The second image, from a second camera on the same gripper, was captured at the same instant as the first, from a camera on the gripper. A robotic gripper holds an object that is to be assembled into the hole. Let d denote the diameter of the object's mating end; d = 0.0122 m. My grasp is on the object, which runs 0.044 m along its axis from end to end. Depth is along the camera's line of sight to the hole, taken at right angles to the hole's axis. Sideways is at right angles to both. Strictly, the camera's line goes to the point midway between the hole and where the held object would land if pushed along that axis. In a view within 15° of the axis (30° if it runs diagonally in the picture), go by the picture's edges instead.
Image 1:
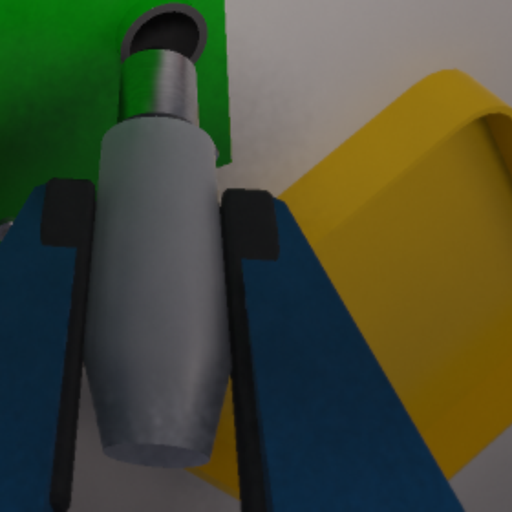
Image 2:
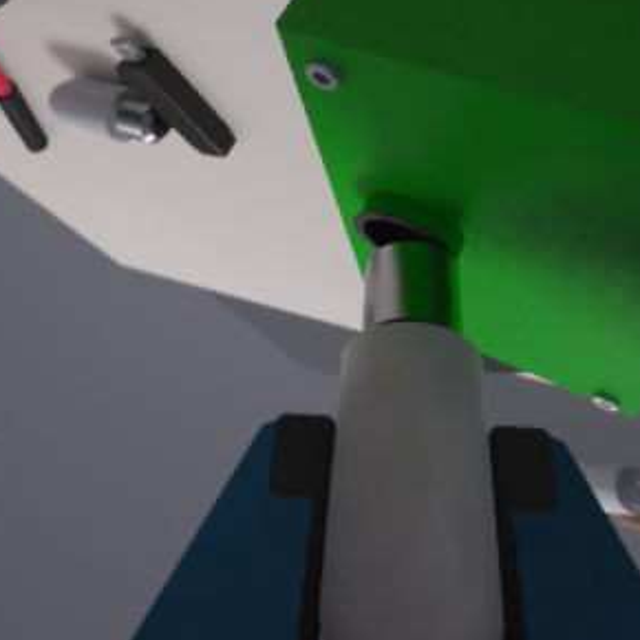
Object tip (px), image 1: [158, 63]
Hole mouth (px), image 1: [165, 43]
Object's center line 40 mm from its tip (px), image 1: [156, 395]
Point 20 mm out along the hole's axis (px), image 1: [220, 134]
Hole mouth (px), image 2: [404, 244]
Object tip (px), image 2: [412, 259]
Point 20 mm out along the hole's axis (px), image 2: [341, 393]
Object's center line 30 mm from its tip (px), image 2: [411, 524]
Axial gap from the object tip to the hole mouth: 2.0 mm
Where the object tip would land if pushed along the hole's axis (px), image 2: [418, 245]
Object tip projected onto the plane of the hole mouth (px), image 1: [153, 55]

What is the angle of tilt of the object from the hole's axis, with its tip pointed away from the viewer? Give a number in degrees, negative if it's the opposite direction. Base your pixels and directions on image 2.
19

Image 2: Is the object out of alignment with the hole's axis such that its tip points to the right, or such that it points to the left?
Left

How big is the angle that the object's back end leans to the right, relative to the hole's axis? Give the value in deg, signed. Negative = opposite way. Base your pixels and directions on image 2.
18

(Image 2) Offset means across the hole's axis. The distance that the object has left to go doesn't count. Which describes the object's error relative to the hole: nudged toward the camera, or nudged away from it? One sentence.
It's nudged toward the camera.

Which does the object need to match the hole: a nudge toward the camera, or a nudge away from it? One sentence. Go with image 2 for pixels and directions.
It needs a nudge away from the camera.

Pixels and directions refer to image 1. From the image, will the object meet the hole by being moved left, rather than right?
No

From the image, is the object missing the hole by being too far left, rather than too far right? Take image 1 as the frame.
Yes
